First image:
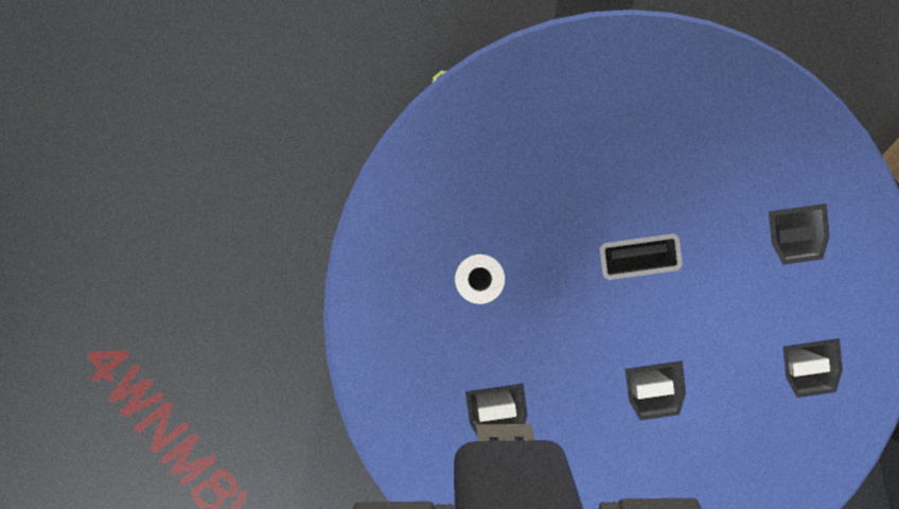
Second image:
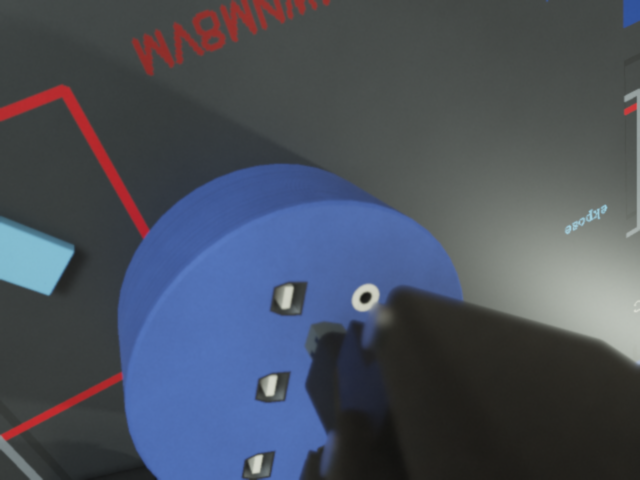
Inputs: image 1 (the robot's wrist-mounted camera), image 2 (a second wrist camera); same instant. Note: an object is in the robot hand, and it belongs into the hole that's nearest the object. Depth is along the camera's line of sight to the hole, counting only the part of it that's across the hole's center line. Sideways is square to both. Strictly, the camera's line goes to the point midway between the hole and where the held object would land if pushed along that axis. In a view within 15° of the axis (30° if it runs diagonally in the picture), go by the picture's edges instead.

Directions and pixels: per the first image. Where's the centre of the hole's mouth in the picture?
(497, 414)
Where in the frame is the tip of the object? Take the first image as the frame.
(504, 447)
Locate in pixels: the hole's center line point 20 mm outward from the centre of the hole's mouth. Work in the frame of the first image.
(510, 449)
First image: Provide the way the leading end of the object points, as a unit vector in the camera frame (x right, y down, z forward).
[-0.01, -0.19, 0.98]
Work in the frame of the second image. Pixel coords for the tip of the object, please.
(321, 336)
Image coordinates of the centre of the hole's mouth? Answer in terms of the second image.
(288, 298)
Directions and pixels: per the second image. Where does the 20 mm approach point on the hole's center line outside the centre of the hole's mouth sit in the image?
(317, 338)
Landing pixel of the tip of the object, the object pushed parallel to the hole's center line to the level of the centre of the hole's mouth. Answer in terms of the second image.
(291, 295)
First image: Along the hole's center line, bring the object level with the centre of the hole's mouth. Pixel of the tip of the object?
(492, 410)
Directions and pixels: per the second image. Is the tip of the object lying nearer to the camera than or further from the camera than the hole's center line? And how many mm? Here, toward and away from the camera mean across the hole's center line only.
0 mm
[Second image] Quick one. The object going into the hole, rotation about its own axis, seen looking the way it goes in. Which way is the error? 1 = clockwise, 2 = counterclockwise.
1
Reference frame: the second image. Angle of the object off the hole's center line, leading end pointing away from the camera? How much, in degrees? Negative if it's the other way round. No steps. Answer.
6
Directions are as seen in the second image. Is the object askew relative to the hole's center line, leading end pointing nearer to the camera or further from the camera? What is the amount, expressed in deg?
6 degrees further
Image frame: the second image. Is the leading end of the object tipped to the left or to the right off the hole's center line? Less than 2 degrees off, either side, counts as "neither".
Right
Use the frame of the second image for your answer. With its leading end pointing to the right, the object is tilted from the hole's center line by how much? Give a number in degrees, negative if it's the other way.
3
